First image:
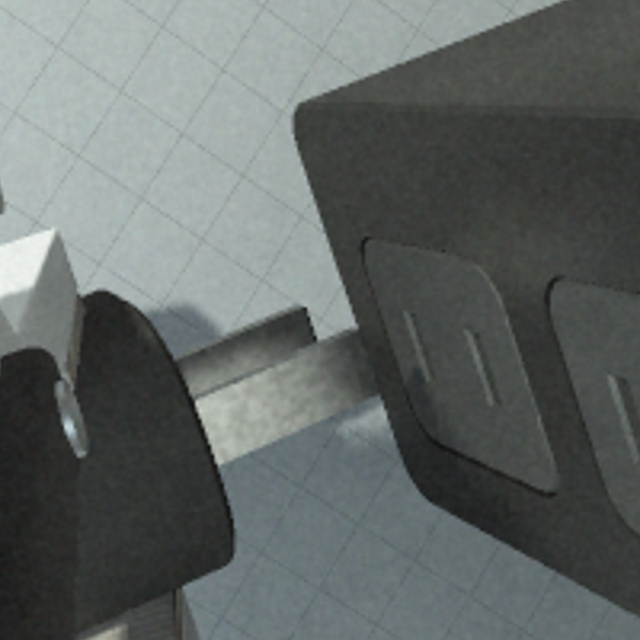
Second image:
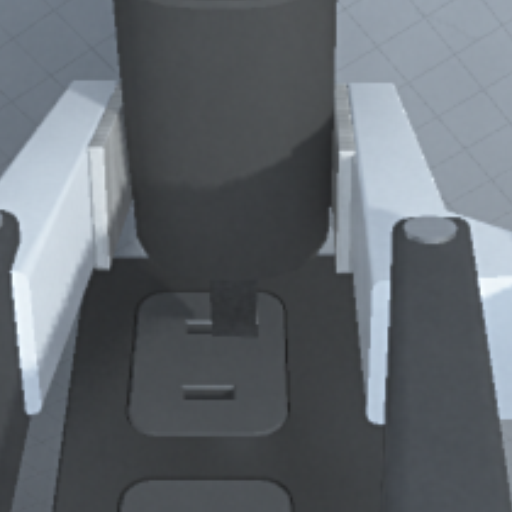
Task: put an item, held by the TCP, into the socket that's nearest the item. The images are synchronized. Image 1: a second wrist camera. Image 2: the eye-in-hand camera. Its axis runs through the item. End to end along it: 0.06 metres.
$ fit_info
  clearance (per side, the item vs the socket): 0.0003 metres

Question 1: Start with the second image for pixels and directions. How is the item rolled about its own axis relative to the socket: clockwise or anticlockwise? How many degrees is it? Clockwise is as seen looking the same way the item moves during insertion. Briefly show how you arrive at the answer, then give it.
Across its leading end, its midline runs from (215, 301) to (259, 302)
Matched to the socket, that would run from (215, 301) to (259, 301)
So it's rolled about 2° clockwise
Answer: 2° clockwise
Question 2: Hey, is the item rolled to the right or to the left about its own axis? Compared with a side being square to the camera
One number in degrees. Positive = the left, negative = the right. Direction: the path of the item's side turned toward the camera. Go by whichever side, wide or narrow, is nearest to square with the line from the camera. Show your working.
Across its leading end, its midline runs from (215, 301) to (259, 302)
Square to the camera, that would run from (215, 302) to (259, 300)
So it's rolled about 4° to the left
Answer: 4
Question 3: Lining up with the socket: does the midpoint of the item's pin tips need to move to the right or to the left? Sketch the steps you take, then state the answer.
Leading end at (237, 301), socket at (208, 359)
Gap along the axis ≈ 8.7 mm
Pushed straight in, it lands at (239, 340)
Its miss has a component of 31.1 px to the right
Scale that way ≈ 6.83 px/mm
Offset = 31.1 / 6.83 = 4.6 mm
Answer: left
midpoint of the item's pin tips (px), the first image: (340, 345)
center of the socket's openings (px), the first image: (451, 359)
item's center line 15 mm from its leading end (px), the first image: (198, 407)
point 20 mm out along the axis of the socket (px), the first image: (262, 443)
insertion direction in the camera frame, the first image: [0.91, -0.34, 0.24]
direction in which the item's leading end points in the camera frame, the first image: [0.91, -0.34, 0.24]
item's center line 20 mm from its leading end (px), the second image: (233, 199)
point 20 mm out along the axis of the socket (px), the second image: (202, 265)
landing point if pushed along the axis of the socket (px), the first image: (420, 311)
